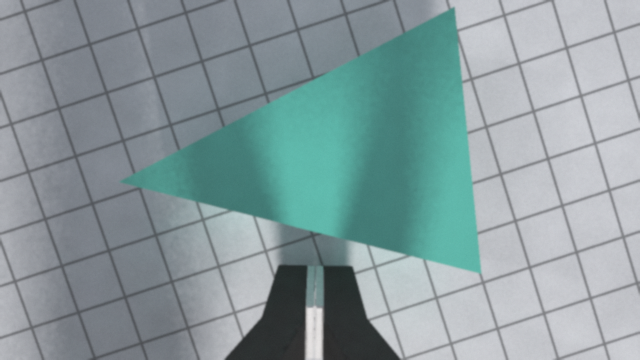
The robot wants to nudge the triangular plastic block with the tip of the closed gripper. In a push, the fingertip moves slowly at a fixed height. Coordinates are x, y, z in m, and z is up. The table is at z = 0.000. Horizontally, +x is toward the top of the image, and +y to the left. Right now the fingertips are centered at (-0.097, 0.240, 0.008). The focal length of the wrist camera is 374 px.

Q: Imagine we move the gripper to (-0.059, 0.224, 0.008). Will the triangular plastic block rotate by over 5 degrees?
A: Yes.

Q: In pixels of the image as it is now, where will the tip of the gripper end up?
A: (364, 171)

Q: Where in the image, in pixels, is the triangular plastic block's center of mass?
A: (347, 156)
